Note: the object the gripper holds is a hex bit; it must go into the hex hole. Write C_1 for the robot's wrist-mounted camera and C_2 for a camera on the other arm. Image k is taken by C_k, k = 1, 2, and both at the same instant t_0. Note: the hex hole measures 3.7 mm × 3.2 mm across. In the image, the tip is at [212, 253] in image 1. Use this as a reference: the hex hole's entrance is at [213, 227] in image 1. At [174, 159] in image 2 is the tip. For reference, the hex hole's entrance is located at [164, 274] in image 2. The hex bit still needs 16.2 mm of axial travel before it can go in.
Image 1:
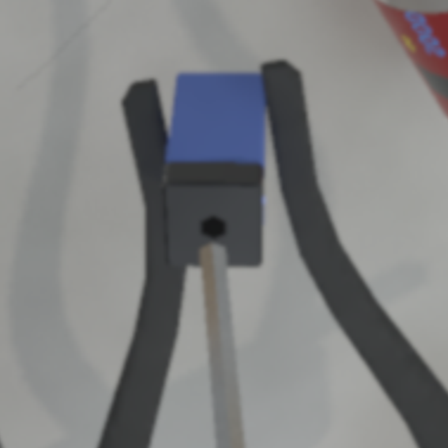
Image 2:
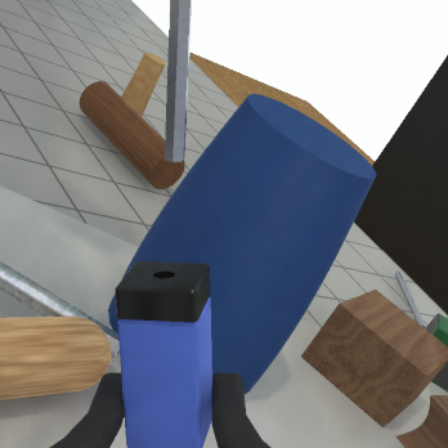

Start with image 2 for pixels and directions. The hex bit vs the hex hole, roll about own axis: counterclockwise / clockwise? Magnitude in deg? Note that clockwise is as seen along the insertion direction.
2.5° counterclockwise

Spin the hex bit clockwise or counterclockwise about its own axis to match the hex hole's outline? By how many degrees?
2.5° clockwise

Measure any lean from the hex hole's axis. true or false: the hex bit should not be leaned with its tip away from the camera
true

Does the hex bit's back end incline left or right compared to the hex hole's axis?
Right

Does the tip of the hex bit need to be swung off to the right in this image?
Yes.

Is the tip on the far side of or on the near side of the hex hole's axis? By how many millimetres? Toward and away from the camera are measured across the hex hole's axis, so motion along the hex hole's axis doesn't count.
7.3 mm to the far side

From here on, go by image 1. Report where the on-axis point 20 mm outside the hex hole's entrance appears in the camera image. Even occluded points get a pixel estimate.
[206, 326]

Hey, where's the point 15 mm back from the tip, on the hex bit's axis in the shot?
[221, 344]

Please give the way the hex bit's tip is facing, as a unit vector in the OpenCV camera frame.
[-0.07, -0.74, 0.67]

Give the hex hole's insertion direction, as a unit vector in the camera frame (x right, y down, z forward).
[0.03, -0.68, 0.73]

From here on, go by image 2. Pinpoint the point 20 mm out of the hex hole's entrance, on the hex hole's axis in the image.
[158, 143]

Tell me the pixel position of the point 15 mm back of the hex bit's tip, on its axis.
[178, 58]

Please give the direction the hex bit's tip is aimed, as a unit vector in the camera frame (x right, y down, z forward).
[-0.06, 0.87, 0.48]

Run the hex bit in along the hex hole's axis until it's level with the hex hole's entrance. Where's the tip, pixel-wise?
[178, 259]

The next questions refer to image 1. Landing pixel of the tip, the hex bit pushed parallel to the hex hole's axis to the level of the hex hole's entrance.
[218, 175]
